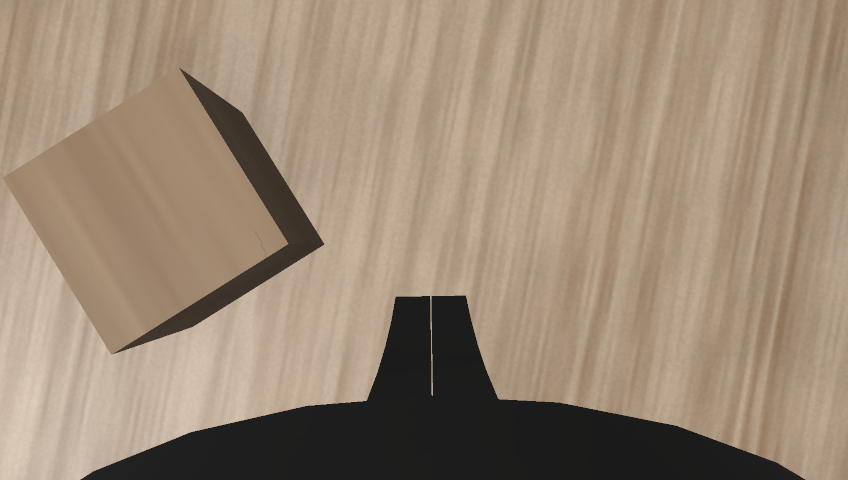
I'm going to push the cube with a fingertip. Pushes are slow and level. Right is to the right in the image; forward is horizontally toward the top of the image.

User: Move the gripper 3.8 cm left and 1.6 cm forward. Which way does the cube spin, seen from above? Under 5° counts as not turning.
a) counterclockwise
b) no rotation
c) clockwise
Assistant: a

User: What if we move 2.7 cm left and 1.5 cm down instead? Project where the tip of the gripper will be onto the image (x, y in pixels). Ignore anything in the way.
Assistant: (298, 311)

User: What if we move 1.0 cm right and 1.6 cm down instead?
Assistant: (477, 311)

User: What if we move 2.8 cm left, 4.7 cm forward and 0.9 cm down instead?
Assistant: (288, 71)

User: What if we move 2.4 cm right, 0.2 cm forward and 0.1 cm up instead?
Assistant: (569, 312)

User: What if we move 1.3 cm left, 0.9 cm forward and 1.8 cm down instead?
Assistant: (370, 267)

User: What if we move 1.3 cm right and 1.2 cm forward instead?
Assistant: (504, 253)
